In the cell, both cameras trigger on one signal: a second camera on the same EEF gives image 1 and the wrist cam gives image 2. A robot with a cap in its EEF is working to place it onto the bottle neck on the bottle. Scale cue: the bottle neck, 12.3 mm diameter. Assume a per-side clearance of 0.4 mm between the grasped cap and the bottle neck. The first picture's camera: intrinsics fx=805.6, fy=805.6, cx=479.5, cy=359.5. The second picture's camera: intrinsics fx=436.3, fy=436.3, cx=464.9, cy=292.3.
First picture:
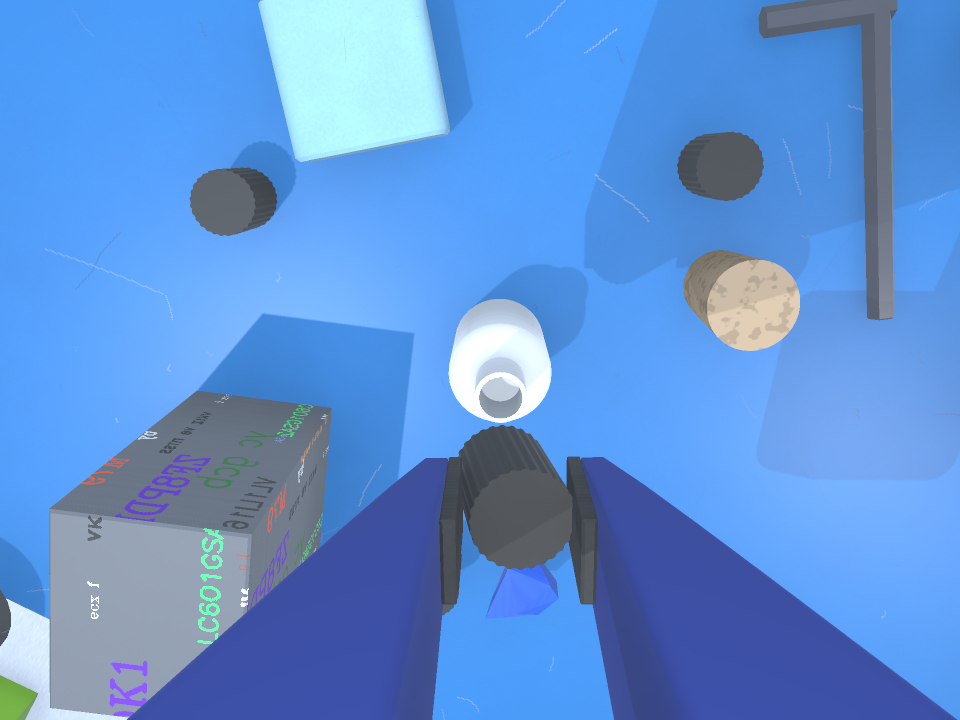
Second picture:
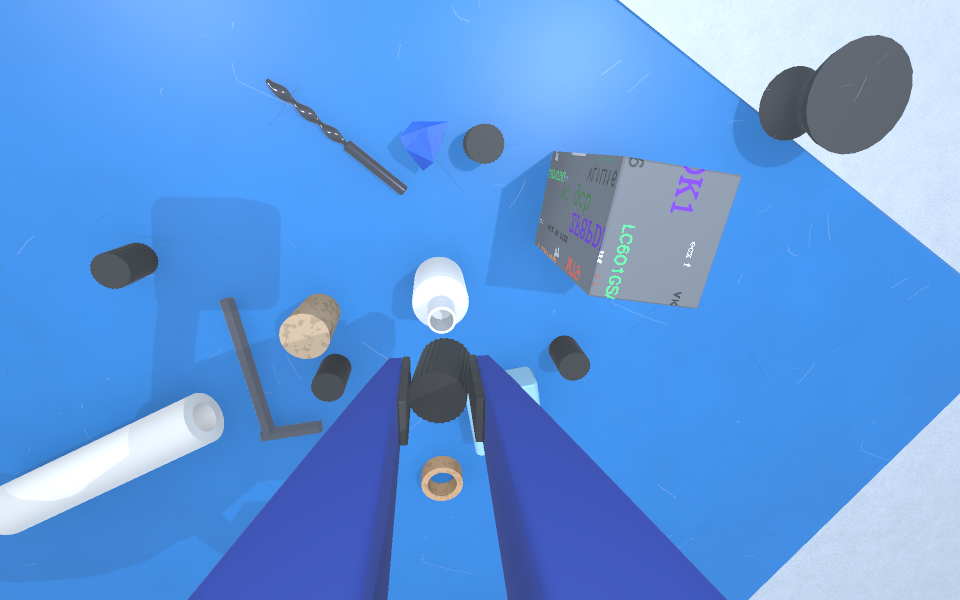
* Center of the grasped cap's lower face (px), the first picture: (500, 469)
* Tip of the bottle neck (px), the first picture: (500, 398)
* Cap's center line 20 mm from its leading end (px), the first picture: (520, 514)
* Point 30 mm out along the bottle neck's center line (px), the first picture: (501, 443)
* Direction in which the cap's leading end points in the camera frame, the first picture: [-0.14, -0.23, 0.96]
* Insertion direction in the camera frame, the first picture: [0.02, -0.25, 0.97]
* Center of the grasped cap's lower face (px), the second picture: (445, 361)
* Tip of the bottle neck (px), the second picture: (441, 320)
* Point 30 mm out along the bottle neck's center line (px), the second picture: (444, 353)
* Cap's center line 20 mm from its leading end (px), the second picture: (437, 394)
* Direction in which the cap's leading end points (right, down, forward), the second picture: [0.08, -0.34, 0.94]
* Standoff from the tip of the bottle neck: 39.3 mm
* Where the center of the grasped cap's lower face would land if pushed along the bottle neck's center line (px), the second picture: (442, 316)
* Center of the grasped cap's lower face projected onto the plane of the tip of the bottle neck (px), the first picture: (499, 404)
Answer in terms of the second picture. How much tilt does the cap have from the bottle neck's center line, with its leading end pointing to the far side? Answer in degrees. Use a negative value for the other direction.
0
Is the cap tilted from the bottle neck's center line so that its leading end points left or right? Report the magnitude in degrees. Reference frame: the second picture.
Right, 9°
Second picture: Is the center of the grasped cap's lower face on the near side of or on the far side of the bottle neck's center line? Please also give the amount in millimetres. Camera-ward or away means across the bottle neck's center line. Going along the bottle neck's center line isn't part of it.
Near side, 1.7 mm
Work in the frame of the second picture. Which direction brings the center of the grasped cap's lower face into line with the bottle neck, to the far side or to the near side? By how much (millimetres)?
Far side, 1.7 mm
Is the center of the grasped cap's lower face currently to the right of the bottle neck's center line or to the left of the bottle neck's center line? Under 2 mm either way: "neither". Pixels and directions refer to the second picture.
neither
